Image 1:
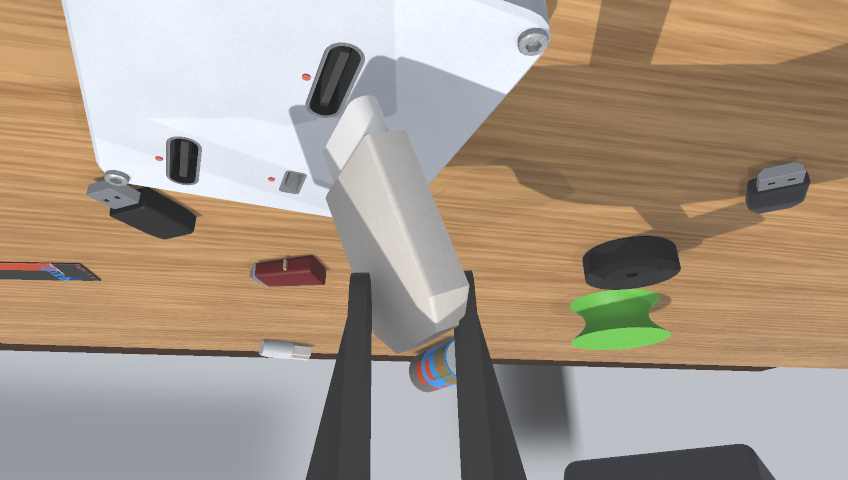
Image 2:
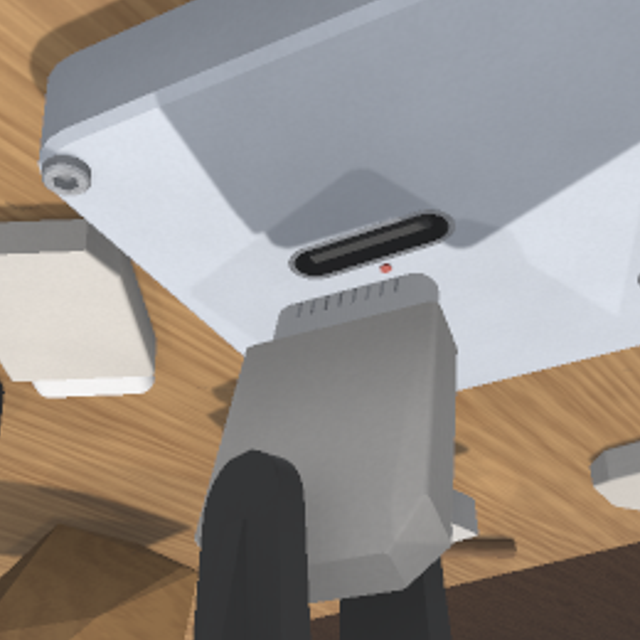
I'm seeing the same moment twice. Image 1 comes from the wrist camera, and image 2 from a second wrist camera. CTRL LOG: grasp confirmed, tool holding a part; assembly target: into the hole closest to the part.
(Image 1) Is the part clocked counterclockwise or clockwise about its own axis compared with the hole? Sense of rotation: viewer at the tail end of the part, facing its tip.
Clockwise
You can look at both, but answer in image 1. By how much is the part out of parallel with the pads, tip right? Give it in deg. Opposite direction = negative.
-20
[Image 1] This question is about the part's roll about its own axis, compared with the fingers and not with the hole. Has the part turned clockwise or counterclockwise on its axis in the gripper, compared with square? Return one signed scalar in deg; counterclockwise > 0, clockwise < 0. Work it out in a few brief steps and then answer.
Across its tip, its midline runs from x=334, y=128 to x=360, y=126
Square in the fingers, that would run from x=333, y=132 to x=361, y=122
So it's rolled about 27° clockwise
Answer: -27
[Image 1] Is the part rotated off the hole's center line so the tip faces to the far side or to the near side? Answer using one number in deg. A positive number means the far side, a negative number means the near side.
-6
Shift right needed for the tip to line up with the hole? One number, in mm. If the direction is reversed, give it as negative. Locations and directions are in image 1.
-3.8
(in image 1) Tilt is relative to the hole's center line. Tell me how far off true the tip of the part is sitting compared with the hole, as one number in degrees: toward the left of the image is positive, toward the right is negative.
21°
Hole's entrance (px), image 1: x=333, y=83
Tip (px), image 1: x=347, y=127
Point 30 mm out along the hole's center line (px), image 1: x=326, y=195
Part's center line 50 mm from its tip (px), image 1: x=427, y=335
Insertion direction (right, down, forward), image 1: [-0.02, -0.91, 0.41]
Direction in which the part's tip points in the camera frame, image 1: [-0.36, -0.90, 0.24]
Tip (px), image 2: x=357, y=306
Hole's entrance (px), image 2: x=370, y=246
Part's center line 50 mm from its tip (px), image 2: x=314, y=578
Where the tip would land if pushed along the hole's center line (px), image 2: x=352, y=236
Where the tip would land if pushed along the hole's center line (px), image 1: x=349, y=83
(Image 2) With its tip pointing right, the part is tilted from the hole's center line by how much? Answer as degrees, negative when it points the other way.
8
